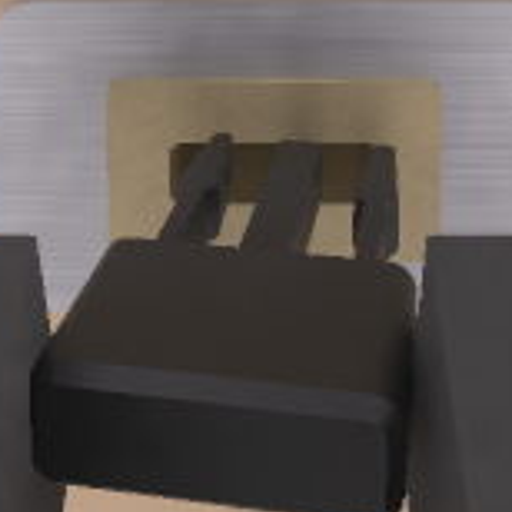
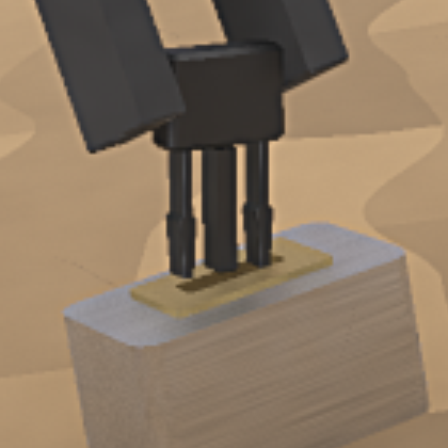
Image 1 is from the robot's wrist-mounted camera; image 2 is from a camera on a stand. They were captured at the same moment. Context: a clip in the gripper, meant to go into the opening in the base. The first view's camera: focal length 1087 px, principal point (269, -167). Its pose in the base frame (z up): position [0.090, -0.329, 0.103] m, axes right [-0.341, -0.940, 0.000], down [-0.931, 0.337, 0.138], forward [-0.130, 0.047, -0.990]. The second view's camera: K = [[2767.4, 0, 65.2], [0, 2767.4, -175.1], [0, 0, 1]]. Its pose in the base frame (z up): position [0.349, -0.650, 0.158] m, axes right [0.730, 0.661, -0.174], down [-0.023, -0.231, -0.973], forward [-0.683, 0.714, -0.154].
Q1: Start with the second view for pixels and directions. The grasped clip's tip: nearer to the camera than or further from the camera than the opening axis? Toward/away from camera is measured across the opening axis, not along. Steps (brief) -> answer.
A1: The second view: tip at (220, 270), opening at (230, 272)
The first view: tip at (302, 166), opening at (274, 174)
Let g be the gap along the axis, d the offset away from the second view's camera, and s the offset to the right in the second view
s ≈ -1.6 mm
In the second view it looks 0.7 mm out along the axis: 0.95 g + 0.32 d = 0.7
In the first view it looks -0.7 mm out along the axis: 0.43 g + 0.79 d - 0.43 s = -0.7
Solving: g = 1.6 mm, d = -2.6 mm
Answer: nearer
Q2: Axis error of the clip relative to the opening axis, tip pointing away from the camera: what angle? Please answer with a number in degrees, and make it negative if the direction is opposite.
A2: -5
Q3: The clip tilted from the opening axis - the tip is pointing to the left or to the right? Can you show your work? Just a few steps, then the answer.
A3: Tip at (220, 270)
30 mm back along its center line: (217, 93)
If it were straight, that would be at (190, 99)
The difference has a component of 27.9 px to the right
At about 5.98 px/mm, that's 27.9 / 5.98 = 4.7 mm
Its rear end leans asin(4.7 / 30) = 9° that way, so its tip points to the left
Answer: left
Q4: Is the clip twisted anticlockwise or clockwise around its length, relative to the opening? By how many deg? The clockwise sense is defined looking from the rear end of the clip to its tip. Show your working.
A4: Across its tip, its midline runs from (177, 276) to (263, 263)
Matched to the opening, that would run from (177, 276) to (263, 263)
So it's rolled about 0°
Answer: 0°
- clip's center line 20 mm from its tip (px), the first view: (263, 283)
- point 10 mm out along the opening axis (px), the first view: (274, 227)
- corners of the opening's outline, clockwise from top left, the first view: (168, 142), (379, 142), (378, 204), (169, 204)
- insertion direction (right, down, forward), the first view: [0.00, -0.14, 0.99]
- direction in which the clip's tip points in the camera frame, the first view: [0.18, -0.13, 0.98]
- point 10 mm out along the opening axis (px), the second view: (220, 216)
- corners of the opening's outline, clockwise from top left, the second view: (172, 286), (269, 252), (288, 259), (190, 293)
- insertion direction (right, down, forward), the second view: [0.17, 0.97, 0.15]
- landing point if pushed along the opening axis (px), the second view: (222, 279)
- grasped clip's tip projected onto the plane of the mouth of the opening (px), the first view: (302, 158)
